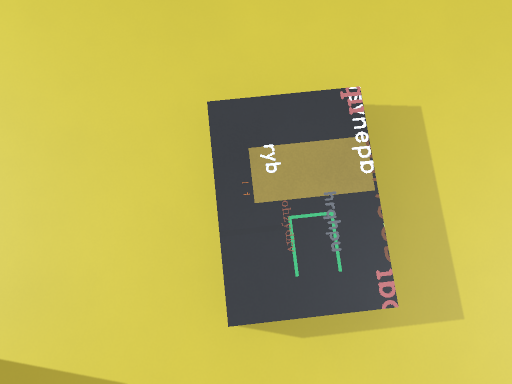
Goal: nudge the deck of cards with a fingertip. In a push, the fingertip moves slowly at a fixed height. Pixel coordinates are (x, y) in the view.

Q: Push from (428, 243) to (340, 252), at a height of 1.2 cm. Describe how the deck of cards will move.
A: It slides, and turns clockwise by about 20° (seen from above).
